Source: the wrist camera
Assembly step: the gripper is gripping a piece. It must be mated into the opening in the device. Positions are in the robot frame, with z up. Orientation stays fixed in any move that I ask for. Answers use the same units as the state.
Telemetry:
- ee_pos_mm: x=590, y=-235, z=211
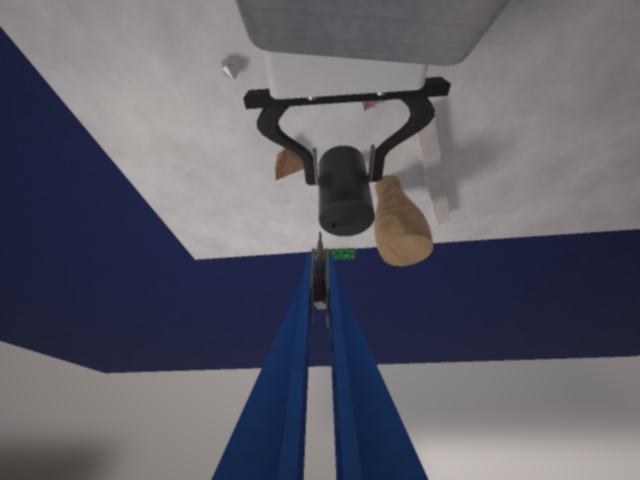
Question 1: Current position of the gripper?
x=590, y=-235, z=211
